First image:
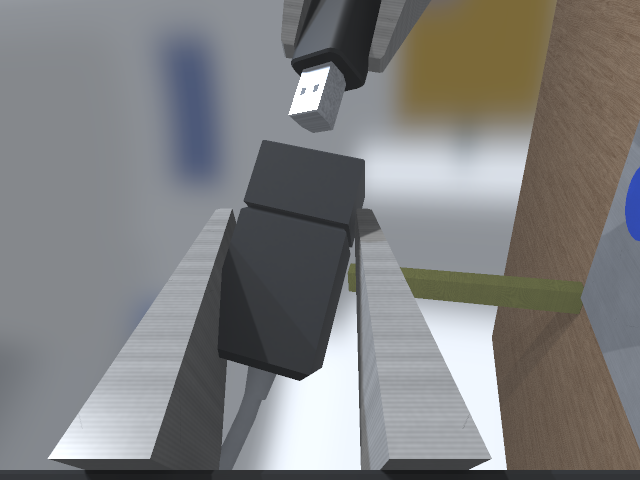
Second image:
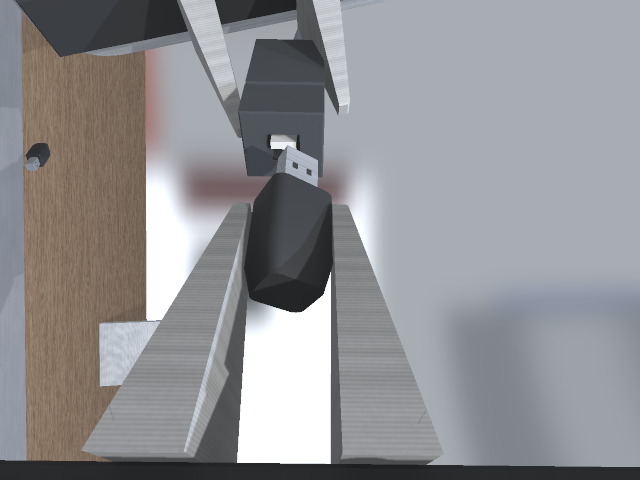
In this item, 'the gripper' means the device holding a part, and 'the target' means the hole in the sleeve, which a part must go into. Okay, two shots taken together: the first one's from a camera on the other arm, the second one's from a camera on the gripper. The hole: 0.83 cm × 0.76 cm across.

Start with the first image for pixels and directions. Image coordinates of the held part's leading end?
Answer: (312, 123)
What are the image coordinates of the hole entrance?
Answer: (318, 168)
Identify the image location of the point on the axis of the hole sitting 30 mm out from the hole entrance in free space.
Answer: (352, 48)
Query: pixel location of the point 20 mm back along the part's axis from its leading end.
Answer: (336, 45)
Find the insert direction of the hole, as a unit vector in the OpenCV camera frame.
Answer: [-0.25, 0.95, -0.20]
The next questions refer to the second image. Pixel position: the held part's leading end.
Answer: (295, 162)
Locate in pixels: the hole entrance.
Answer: (283, 147)
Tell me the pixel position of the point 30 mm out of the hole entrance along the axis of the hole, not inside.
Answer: (273, 236)
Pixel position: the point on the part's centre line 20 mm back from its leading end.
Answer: (290, 227)
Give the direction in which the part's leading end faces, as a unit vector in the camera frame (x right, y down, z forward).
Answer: [0.01, -0.78, 0.63]
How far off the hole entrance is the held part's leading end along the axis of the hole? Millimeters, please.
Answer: 9 mm
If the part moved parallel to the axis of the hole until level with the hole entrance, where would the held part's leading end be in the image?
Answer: (296, 139)
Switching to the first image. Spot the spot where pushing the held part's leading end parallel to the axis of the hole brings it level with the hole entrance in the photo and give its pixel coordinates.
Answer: (301, 161)
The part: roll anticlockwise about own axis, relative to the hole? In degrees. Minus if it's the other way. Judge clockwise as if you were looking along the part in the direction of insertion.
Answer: -31.6
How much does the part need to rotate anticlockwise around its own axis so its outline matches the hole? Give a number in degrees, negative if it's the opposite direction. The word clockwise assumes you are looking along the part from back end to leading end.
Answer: +31.6
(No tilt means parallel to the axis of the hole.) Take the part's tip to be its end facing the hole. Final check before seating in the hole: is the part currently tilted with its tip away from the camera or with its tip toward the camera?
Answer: It is tilted with its tip 2.4° toward the camera.
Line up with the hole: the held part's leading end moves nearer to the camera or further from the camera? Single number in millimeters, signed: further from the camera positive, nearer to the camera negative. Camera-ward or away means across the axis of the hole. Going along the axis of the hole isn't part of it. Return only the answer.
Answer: +1
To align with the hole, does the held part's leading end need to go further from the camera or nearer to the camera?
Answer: Further
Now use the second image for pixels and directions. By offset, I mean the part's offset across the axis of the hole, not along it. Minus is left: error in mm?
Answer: 3 mm
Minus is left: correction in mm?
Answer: -3 mm
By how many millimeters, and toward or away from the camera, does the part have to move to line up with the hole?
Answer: 3 mm away from the camera.
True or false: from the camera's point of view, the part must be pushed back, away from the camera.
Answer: True
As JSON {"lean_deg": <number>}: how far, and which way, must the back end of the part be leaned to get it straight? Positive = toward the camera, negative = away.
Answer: {"lean_deg": 2.4}
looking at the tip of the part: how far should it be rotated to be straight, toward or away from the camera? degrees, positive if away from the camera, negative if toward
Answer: +2.4°
